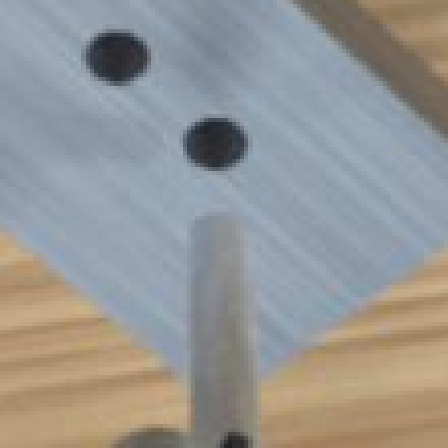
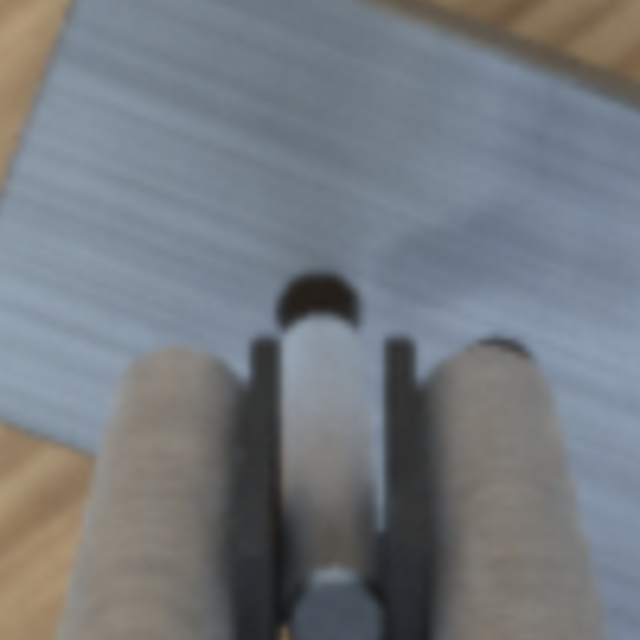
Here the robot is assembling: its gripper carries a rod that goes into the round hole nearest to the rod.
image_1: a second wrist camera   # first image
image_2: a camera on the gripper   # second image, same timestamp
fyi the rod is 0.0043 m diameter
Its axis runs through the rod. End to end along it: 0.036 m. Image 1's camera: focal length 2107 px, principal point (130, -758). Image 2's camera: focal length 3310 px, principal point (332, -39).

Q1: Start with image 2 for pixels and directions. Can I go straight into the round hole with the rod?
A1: Yes. It's lined up and straight, so push it straight in.
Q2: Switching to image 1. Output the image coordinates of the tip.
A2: (218, 233)
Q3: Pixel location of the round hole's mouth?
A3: (215, 144)
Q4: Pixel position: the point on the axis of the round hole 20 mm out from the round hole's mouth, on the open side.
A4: (223, 380)
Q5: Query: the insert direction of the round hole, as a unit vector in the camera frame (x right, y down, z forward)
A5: [0.02, -0.31, 0.95]
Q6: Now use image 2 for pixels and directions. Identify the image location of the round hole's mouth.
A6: (319, 313)
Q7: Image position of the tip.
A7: (320, 354)
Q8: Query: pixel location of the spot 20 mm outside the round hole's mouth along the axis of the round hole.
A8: (326, 430)
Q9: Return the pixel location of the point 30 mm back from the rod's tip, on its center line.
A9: (333, 565)
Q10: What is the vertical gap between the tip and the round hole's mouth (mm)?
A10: 8.1 mm
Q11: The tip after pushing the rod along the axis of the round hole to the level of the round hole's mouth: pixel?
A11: (318, 310)
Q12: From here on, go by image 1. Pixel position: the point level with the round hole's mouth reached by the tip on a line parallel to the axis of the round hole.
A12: (215, 145)
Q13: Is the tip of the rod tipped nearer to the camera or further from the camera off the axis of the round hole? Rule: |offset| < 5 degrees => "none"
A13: none
